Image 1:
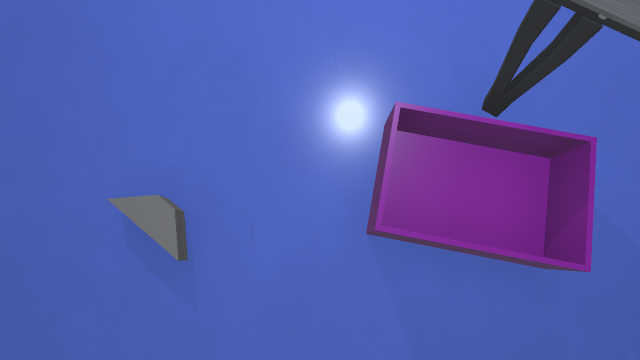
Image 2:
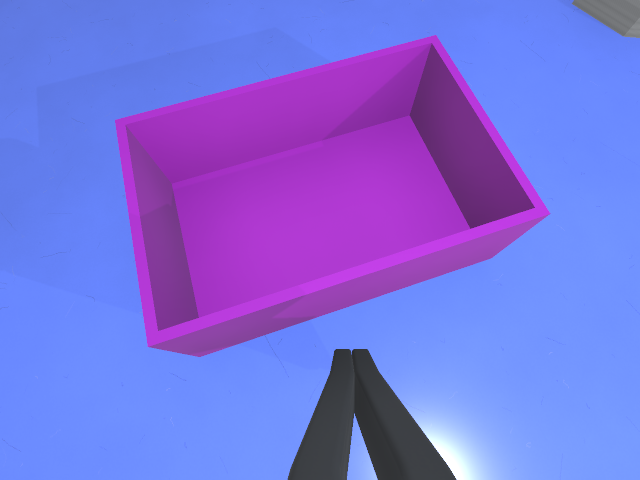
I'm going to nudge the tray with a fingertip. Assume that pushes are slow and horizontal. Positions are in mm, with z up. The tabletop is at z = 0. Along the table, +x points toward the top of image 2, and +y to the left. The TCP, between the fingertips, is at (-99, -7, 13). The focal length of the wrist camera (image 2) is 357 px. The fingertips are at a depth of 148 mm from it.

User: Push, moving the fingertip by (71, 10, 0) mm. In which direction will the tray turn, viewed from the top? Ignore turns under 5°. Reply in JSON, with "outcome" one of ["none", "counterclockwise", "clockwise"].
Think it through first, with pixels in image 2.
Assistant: The push goes from (351, 370) to (325, 215).
In image 2, it goes mostly up.
The center of mass is at (319, 201). Projected to the push's height, it's at (319, 207).
The push's line passes through the center of mass.
Pushing up, through the center of mass, slides it with almost no turn.
Answer: {"outcome": "none"}

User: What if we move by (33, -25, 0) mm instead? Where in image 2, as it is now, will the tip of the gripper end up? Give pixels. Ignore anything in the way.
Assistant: (404, 293)
